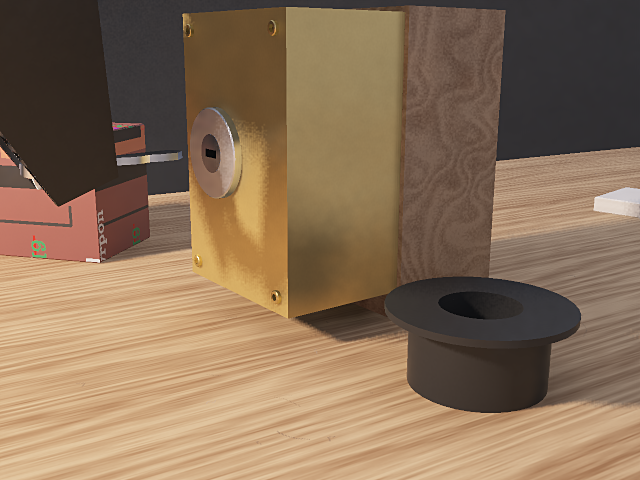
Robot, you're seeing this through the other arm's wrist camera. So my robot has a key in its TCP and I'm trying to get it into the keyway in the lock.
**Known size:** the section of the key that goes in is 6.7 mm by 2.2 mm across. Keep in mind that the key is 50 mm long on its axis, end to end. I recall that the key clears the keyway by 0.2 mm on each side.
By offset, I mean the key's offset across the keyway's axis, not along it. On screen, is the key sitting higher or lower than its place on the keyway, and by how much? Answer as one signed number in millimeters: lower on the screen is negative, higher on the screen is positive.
+0.7 mm

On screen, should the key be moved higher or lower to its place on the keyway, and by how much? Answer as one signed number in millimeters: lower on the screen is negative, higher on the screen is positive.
-0.7 mm

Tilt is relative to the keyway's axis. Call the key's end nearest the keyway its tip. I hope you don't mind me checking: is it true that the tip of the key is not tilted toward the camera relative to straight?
Yes
